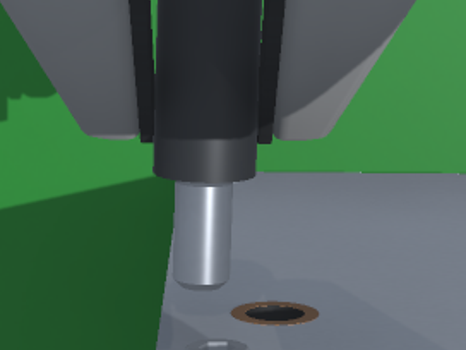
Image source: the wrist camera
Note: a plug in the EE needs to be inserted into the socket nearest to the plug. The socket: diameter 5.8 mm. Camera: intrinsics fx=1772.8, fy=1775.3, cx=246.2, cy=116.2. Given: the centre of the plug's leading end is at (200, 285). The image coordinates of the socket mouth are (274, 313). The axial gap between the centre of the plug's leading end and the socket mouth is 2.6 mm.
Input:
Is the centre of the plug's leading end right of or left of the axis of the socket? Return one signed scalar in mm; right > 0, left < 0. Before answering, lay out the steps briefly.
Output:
Tip at (200, 285), socket at (274, 313)
Gap along the axis ≈ 2.6 mm
Pushed straight in, it lands at (200, 312)
Its miss has a component of 74.2 px left
Scale that way ≈ 10.4 px/mm
Offset = 74.2 / 10.4 = 7.1 mm
=> -7.1
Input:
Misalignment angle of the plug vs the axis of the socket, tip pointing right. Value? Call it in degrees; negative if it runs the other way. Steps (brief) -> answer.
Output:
Tip at (200, 285)
20 mm back along its center line: (207, 79)
If it were straight, that would be at (202, 79)
The difference has a component of 5.0 px right
At about 10.62 px/mm, that's 5.0 / 10.62 = 0.5 mm
Its tail end leans asin(0.5 / 20) = 1° that way, so its tip points left
=> -1
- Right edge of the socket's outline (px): (304, 313)
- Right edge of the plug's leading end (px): (220, 286)
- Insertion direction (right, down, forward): [-0.01, 0.99, 0.16]
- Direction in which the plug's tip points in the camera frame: [-0.03, 0.99, 0.16]
